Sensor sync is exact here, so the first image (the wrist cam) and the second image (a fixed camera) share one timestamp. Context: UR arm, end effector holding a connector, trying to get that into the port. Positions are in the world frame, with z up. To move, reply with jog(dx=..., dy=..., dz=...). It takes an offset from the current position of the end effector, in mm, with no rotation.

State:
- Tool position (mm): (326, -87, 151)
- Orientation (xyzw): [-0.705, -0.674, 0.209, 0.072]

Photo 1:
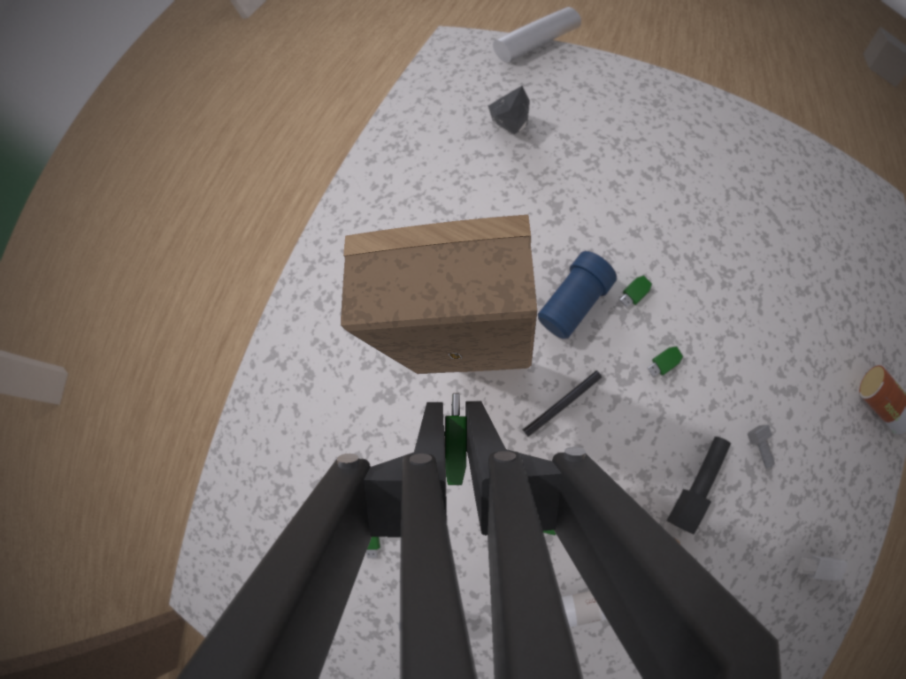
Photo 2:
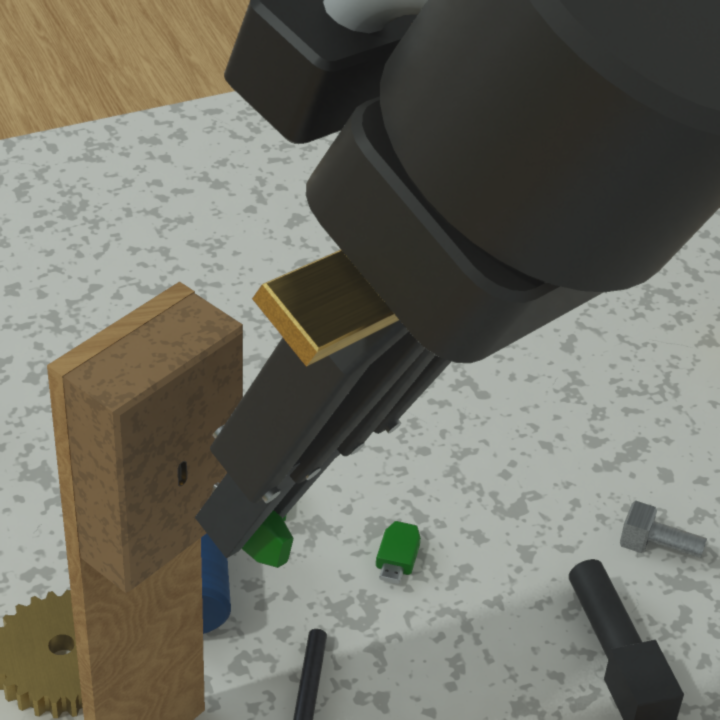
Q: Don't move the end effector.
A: jog(dx=0, dy=0, dz=0)
